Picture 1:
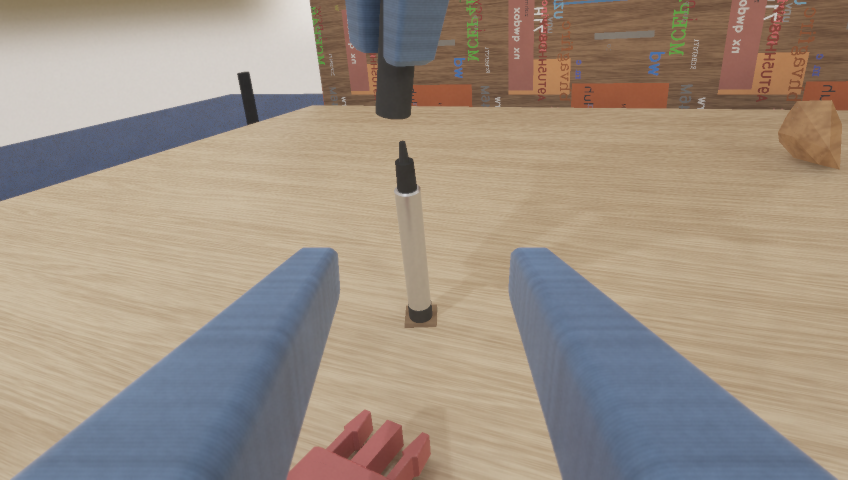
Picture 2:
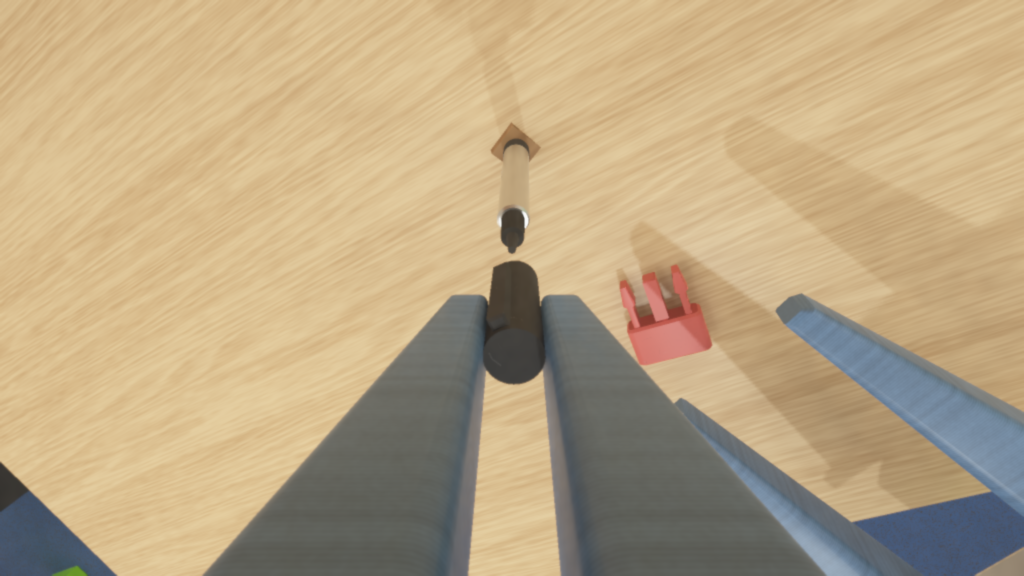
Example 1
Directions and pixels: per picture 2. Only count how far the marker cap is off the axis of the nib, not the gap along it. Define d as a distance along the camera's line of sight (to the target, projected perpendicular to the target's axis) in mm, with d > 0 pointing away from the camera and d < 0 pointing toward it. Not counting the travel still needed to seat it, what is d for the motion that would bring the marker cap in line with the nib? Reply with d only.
-2.6
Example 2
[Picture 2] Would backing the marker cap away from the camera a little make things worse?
Yes
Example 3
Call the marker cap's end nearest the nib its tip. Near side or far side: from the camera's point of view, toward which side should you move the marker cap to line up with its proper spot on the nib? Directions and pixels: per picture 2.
Near side
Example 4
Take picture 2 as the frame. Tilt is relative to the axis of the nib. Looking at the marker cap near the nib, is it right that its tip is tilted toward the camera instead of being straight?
No
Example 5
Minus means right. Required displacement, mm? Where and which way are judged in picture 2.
1.0 mm
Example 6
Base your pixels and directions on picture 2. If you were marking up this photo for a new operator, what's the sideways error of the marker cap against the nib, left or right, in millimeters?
Right, 1.0 mm
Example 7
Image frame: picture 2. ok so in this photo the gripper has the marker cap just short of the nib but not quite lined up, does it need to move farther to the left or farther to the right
farther to the left
